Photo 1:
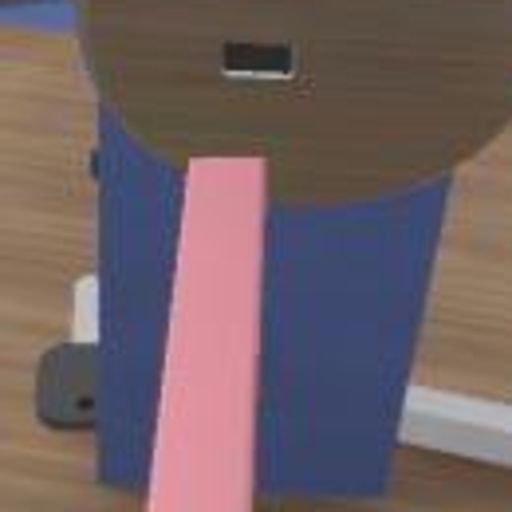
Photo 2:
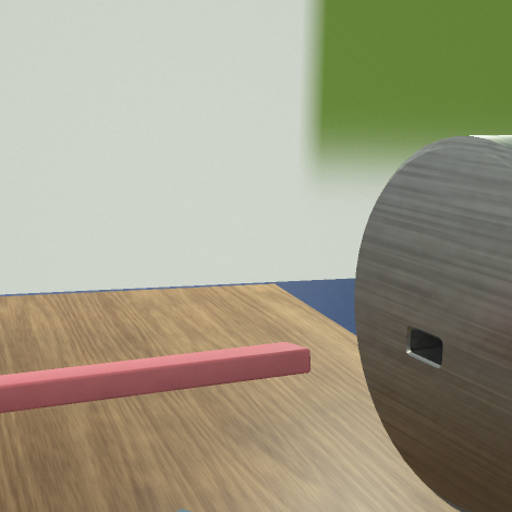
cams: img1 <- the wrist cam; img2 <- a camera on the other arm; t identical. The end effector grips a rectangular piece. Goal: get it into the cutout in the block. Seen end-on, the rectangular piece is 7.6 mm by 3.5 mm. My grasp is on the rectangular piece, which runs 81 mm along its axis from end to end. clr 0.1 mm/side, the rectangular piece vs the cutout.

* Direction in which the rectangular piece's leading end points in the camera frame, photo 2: [0.93, -0.06, 0.36]
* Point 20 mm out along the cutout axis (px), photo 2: (305, 360)
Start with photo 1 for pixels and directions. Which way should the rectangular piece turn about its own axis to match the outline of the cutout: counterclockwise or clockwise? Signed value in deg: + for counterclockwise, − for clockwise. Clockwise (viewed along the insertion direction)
-8
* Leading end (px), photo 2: (298, 356)
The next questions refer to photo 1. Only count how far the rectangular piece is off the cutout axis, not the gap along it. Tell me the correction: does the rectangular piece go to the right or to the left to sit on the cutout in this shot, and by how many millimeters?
To the right, 2.8 millimeters
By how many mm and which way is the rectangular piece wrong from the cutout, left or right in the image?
2.8 mm left
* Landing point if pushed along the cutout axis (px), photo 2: (412, 343)
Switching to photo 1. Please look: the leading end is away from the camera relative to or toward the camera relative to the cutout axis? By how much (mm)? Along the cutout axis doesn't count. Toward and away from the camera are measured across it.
Away, 0.1 mm
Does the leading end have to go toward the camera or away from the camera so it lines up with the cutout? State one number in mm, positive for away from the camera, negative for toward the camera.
-0.1
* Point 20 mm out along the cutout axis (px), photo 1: (256, 171)
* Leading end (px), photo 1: (228, 169)
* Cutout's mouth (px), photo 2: (423, 346)
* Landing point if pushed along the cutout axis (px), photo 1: (232, 61)
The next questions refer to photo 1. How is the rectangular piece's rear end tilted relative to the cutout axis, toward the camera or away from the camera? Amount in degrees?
Away, 1°
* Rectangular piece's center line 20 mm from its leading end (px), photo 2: (167, 373)
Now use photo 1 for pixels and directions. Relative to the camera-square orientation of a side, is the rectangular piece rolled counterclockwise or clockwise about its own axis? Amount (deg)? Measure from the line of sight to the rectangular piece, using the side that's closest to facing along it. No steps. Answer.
Counterclockwise, 8°
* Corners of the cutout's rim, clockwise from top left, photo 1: (224, 44), (293, 49), (290, 76), (222, 72)
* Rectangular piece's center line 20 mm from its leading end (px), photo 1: (216, 314)
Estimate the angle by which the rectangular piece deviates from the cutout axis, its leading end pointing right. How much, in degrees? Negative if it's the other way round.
1
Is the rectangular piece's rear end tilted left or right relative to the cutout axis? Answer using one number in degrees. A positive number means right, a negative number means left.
-1
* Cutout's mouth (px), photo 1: (257, 60)
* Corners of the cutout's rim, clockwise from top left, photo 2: (408, 327), (441, 341), (439, 366), (407, 351)
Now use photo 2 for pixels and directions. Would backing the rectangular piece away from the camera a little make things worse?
Yes
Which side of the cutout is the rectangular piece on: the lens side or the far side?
the far side
